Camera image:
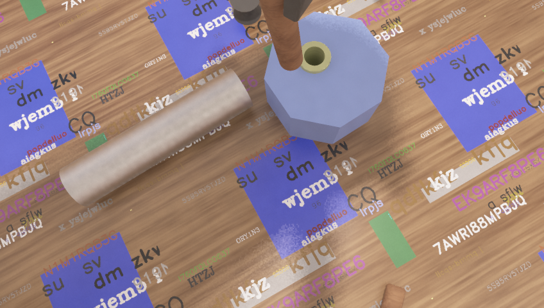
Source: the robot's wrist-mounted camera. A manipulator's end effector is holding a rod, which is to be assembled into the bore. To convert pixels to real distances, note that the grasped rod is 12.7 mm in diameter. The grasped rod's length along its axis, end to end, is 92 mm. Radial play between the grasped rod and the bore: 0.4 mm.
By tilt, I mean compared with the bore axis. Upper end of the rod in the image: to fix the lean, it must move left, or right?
right

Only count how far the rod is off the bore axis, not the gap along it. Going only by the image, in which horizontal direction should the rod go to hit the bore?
Rightward

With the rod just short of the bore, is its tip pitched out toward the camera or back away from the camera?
Back away from the camera

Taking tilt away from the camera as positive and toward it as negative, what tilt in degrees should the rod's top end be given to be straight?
+7°

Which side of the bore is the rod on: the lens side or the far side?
the lens side

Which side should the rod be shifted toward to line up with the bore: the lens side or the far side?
the far side

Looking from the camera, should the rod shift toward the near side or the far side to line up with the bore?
Far side
